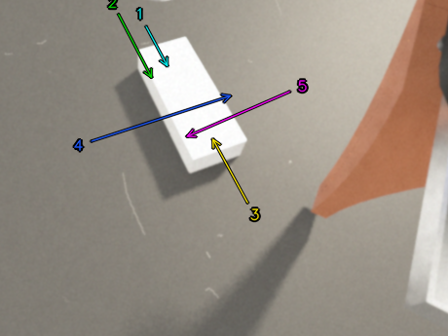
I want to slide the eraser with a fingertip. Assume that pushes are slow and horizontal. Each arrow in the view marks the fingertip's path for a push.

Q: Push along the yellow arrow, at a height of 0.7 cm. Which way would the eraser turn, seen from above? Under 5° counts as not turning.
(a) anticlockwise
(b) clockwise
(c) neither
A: c
